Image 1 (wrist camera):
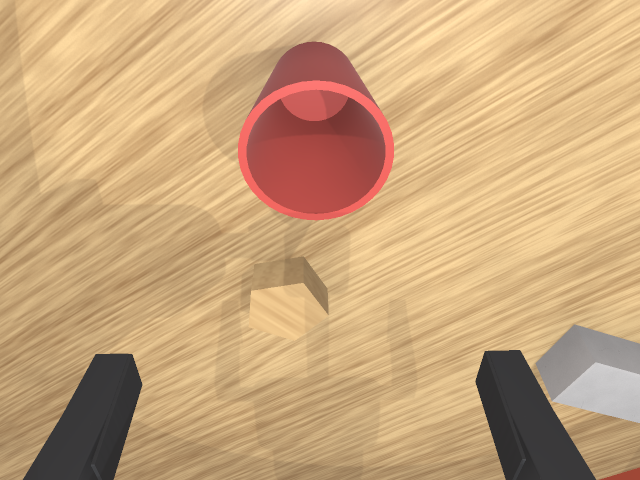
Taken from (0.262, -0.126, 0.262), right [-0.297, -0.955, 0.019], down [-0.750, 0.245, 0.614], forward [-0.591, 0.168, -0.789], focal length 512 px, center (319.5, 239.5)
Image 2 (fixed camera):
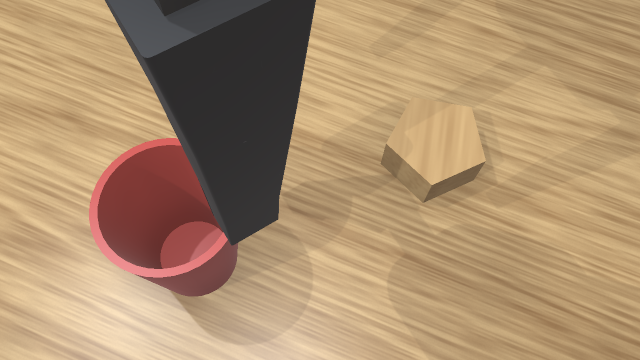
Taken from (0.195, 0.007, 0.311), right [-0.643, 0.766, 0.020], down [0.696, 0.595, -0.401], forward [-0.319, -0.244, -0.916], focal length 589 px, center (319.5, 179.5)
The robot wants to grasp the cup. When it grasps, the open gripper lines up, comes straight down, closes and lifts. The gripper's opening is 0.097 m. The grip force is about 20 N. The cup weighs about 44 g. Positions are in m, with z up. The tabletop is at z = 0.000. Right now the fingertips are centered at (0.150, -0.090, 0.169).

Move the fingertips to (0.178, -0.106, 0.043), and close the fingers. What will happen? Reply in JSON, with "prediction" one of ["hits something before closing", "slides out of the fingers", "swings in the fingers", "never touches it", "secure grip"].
{"prediction": "secure grip"}

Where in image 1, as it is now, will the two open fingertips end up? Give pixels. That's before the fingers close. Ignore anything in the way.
(211, 88) and (432, 89)
